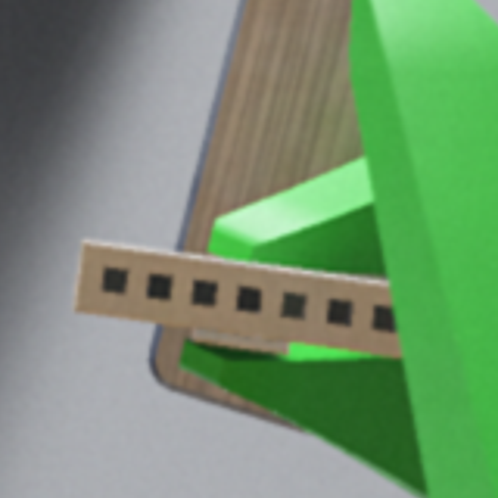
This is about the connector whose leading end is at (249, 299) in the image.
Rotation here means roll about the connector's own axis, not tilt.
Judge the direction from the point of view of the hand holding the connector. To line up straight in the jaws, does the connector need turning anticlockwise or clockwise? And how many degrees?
Anticlockwise, 7°

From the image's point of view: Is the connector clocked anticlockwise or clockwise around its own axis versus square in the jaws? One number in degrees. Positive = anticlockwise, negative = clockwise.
7

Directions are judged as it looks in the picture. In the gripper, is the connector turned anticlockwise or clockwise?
Anticlockwise

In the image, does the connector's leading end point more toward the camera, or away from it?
Toward

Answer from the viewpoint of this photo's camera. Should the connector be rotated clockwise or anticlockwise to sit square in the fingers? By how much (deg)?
Clockwise, 7°
